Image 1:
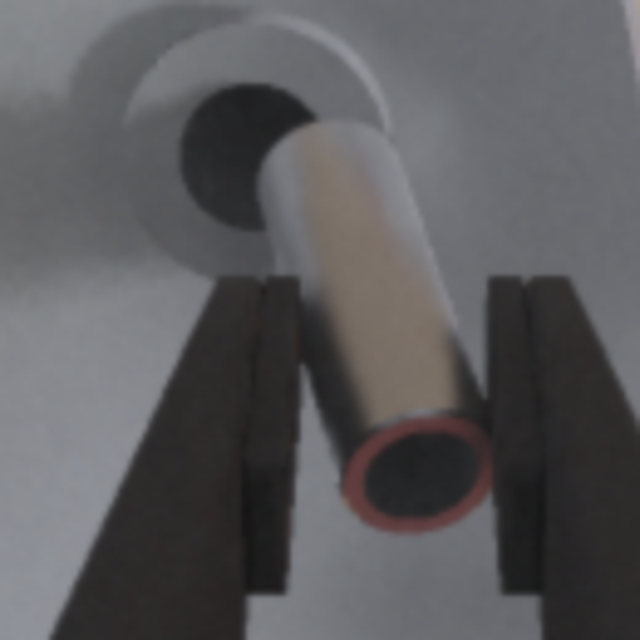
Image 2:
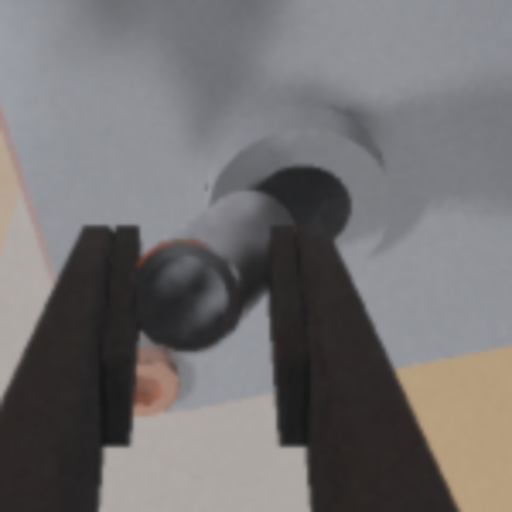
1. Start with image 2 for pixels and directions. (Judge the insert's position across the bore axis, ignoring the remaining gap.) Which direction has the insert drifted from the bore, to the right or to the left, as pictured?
It has drifted to the left.

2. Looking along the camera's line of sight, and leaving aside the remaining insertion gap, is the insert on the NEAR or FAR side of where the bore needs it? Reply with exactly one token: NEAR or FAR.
NEAR

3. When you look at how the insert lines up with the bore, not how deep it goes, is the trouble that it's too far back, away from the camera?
No

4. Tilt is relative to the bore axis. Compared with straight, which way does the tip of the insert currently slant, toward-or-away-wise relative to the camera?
Away from the camera

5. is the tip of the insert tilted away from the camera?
yes

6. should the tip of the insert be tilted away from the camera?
no

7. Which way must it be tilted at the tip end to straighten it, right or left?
left

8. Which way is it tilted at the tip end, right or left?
right
